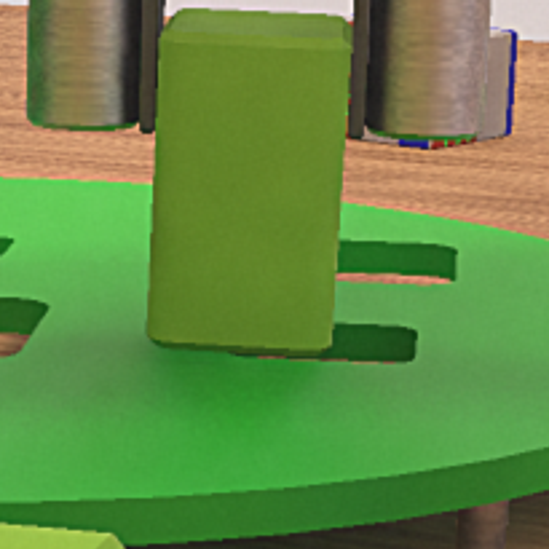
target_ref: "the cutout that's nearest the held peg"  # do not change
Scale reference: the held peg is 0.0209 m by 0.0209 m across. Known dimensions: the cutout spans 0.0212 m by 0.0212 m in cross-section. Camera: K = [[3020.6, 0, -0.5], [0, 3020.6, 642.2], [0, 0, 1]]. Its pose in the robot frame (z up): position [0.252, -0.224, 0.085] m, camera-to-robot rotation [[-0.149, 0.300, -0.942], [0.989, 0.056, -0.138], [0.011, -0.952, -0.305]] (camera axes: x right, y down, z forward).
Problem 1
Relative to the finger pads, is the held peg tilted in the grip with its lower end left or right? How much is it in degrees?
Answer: Left, 1 degree

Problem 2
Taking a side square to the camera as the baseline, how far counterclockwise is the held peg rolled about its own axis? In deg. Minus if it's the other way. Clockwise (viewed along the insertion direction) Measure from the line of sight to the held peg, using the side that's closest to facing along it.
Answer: -2

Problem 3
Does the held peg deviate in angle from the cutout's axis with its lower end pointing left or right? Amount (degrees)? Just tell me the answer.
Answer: Left, 1 degree

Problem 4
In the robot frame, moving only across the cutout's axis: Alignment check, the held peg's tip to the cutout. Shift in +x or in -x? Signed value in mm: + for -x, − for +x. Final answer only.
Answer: 0.4

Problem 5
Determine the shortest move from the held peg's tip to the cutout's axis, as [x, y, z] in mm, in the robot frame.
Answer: [-0.4, 9.4, 0.0]

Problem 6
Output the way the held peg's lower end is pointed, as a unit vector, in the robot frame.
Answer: [-0.03, -0.02, -1.00]

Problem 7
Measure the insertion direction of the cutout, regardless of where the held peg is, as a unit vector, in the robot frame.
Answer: [0.00, 0.00, -1.00]

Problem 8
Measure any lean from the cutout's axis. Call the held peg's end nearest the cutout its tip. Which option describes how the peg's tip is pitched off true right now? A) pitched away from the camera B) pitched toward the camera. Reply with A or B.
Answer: A

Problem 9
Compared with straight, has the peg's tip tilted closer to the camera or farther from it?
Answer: Farther from the camera.
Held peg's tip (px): [240, 332]
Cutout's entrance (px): [323, 341]
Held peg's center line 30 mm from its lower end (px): [255, 70]
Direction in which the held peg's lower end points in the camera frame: [-0.03, 0.94, 0.34]
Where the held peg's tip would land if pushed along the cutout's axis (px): [240, 338]
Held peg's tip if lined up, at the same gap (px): [323, 335]
